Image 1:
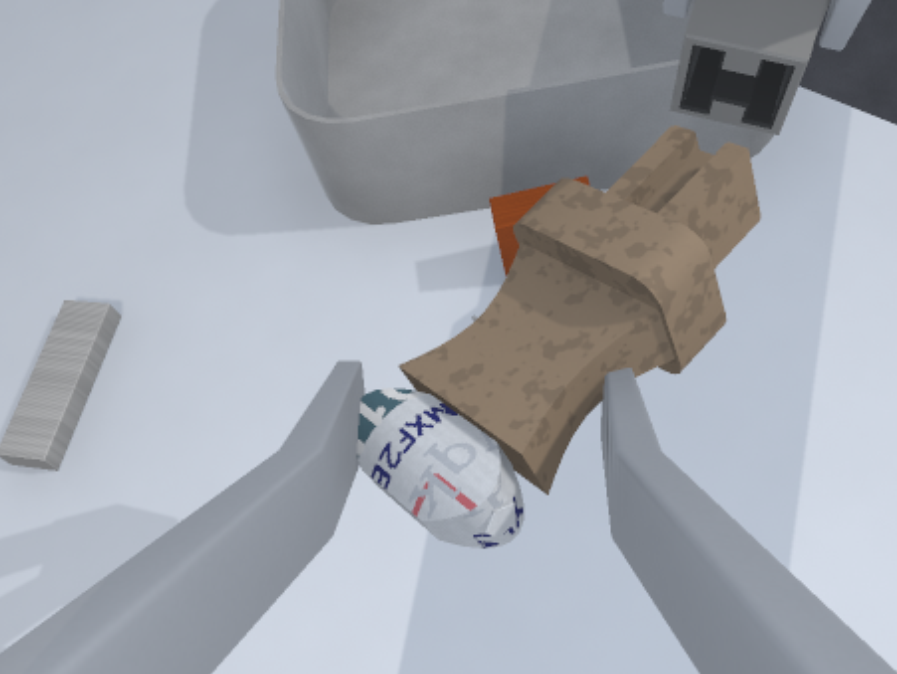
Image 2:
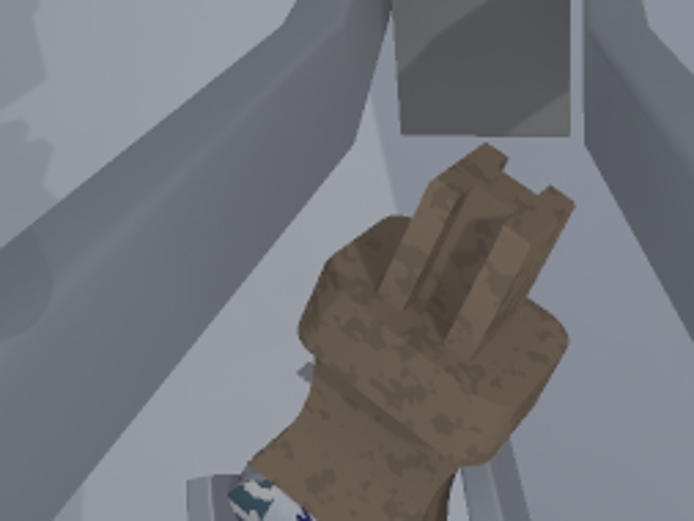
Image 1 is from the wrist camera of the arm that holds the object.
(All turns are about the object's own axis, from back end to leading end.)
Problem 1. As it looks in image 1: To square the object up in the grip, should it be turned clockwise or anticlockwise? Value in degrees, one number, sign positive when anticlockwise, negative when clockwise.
-24
